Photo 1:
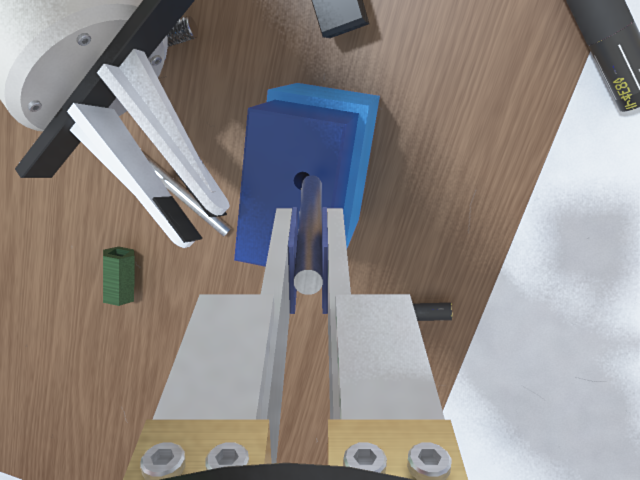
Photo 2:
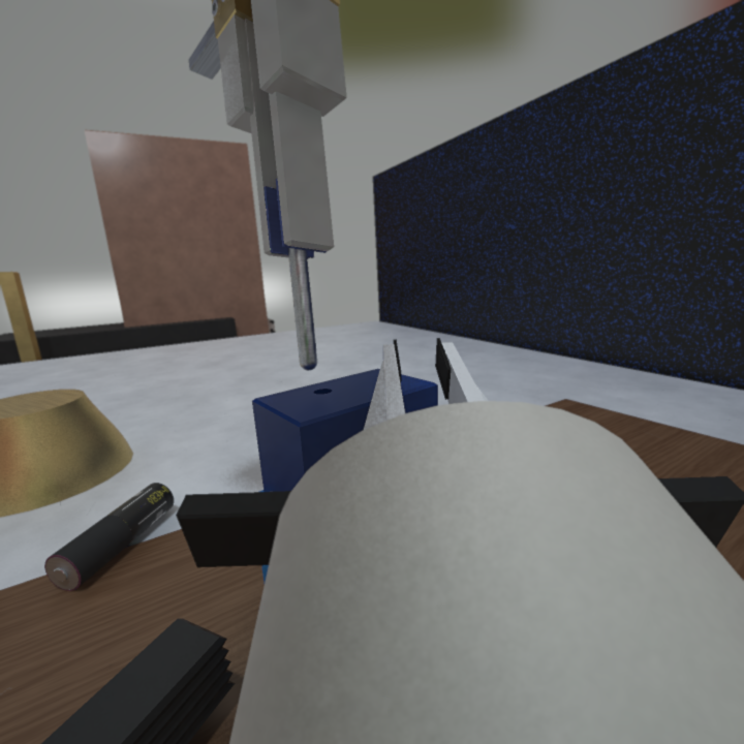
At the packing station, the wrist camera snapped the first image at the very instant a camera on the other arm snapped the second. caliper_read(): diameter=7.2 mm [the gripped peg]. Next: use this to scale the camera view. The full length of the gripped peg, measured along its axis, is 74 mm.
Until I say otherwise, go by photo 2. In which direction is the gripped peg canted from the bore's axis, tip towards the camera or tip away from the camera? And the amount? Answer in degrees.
Towards, 12°
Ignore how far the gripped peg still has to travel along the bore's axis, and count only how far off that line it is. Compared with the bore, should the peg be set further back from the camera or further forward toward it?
Further forward
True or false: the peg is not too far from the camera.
False
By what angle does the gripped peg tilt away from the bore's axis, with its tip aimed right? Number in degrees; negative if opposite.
+1
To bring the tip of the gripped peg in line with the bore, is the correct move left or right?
Right
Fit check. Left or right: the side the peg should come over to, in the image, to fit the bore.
Right
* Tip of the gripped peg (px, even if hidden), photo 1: (312, 181)
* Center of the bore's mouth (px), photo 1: (303, 181)
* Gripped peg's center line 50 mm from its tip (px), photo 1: (309, 240)
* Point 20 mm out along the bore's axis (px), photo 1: (291, 193)
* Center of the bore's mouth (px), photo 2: (322, 391)
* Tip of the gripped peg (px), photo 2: (309, 370)
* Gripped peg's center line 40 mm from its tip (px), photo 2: (299, 269)
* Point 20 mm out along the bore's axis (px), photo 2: (318, 341)
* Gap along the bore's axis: 8.2 mm
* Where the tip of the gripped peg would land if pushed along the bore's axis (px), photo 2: (311, 390)
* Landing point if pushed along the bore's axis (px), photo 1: (316, 177)
